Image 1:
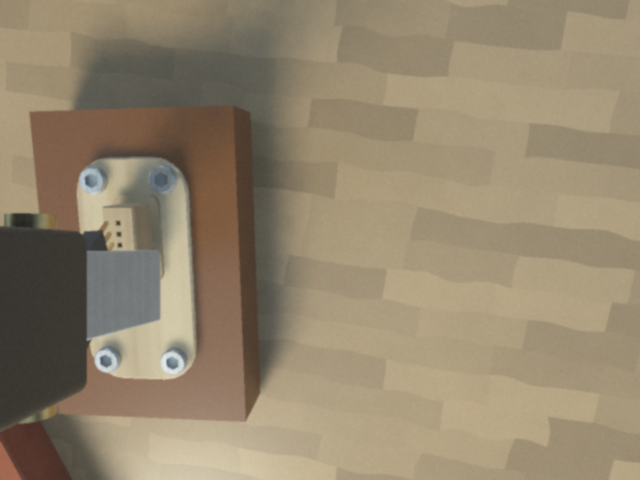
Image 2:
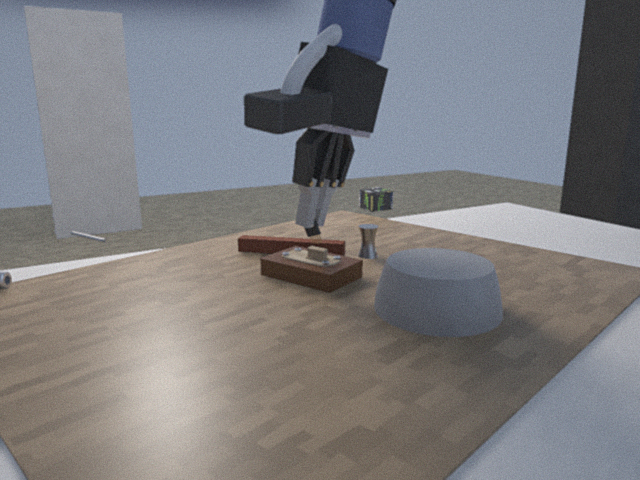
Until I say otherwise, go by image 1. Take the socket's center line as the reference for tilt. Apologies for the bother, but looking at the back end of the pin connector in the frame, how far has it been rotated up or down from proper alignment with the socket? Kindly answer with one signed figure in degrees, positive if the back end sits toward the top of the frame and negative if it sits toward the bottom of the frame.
-20°

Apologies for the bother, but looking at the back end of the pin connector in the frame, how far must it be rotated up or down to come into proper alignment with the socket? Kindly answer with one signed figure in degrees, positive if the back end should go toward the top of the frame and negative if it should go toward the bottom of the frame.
+20°

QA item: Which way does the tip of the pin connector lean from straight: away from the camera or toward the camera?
The tip leans 6° away from the camera.

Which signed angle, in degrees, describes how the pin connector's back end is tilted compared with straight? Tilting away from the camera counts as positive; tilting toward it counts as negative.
-6°

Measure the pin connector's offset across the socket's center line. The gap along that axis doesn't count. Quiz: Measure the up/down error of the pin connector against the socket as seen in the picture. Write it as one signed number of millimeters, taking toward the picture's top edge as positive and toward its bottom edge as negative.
+1 mm

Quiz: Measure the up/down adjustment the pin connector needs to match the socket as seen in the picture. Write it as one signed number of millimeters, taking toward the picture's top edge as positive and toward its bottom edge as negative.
-1 mm

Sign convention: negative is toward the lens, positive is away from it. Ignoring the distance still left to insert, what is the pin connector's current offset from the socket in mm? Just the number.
-2

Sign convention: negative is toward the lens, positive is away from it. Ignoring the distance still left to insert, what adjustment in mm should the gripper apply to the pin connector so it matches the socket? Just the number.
2
